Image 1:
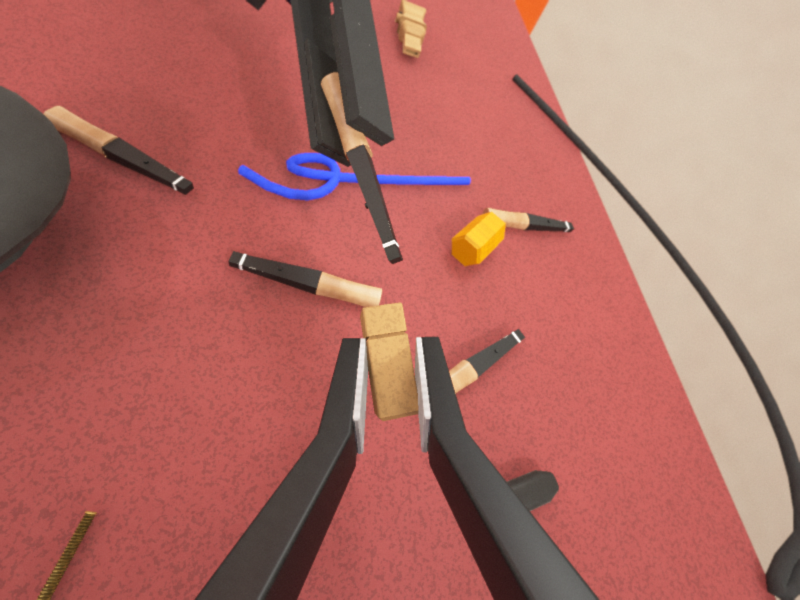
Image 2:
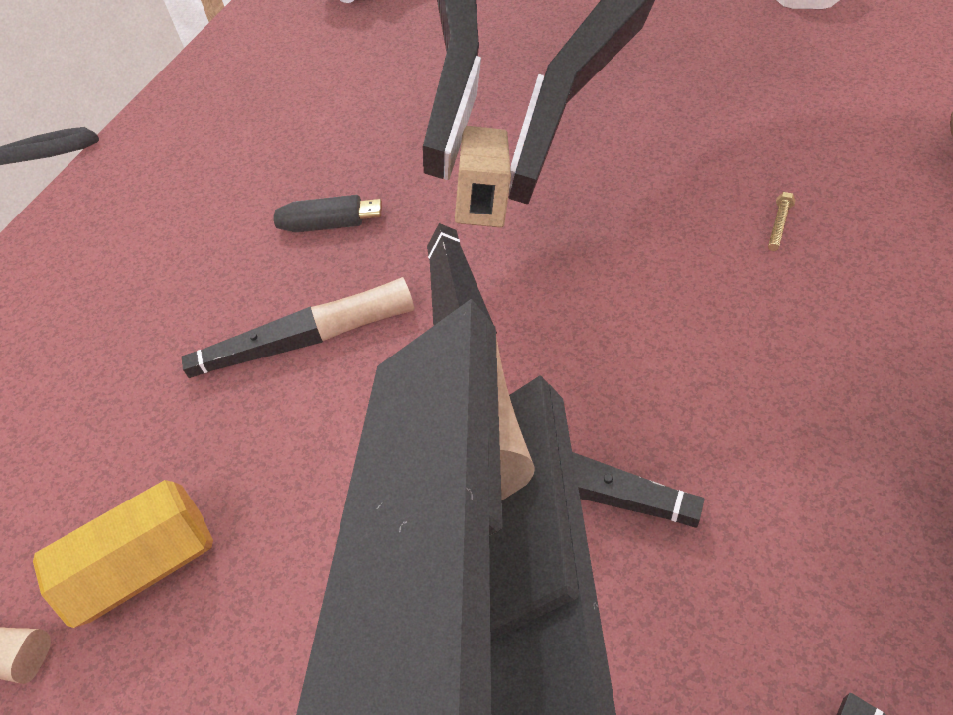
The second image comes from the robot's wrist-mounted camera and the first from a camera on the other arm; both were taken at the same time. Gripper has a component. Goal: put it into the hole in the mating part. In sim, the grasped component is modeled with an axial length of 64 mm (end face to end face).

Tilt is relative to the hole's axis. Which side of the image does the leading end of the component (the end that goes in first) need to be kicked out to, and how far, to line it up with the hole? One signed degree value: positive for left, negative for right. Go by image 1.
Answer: 9°
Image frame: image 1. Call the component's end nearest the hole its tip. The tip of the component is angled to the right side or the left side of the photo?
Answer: It is angled to the right side.
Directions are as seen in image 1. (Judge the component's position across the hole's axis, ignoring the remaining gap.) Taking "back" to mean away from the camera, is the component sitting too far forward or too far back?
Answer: too far back
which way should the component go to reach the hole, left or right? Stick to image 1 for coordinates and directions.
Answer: left
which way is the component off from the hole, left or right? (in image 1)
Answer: right
